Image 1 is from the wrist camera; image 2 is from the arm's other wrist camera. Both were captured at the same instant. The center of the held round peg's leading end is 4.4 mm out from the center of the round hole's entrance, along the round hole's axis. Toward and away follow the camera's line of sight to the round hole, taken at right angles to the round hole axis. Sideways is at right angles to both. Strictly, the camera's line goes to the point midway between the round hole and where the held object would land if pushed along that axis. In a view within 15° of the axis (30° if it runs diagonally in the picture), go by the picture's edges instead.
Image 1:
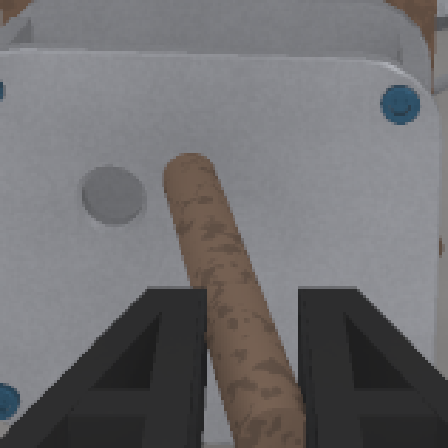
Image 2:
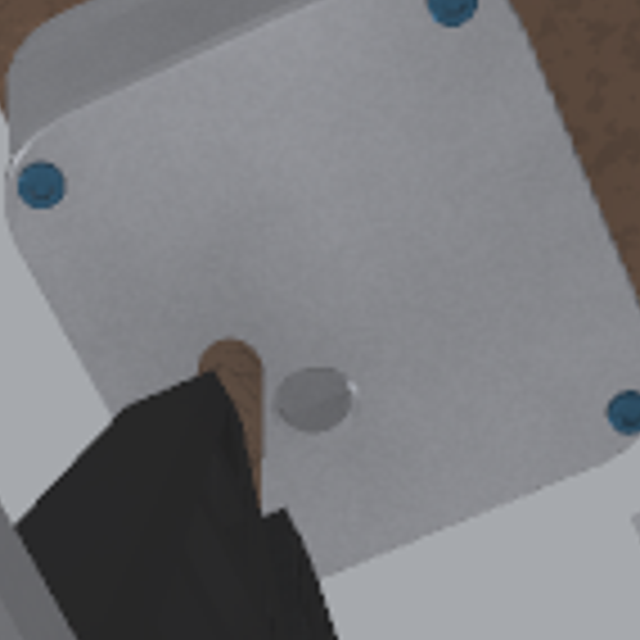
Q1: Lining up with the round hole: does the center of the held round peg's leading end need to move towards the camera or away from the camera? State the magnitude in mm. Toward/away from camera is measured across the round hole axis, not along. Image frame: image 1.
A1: away, 9.0 mm
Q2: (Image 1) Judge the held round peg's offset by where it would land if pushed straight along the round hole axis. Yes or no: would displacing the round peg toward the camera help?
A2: No
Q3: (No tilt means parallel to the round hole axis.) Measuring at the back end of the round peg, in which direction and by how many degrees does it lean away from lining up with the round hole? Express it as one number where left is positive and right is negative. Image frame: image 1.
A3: -14°
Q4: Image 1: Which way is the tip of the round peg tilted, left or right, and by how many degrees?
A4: Left, 14 degrees
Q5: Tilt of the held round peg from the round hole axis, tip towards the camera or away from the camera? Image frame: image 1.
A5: away
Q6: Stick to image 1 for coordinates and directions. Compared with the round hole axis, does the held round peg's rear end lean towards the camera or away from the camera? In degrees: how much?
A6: towards, 6°
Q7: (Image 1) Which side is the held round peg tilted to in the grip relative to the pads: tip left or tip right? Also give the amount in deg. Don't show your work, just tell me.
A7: left, 11°
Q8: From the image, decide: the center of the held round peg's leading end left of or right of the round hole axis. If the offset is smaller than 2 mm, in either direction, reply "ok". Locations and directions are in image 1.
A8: right
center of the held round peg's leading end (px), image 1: [189, 177]
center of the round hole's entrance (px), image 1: [111, 200]
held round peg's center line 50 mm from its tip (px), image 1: [271, 427]
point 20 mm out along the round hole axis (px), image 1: [75, 280]
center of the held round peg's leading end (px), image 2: [230, 370]
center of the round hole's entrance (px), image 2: [315, 405]
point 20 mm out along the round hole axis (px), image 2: [345, 523]
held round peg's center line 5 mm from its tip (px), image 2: [229, 386]
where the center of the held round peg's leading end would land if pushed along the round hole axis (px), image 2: [226, 346]
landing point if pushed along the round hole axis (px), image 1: [194, 162]
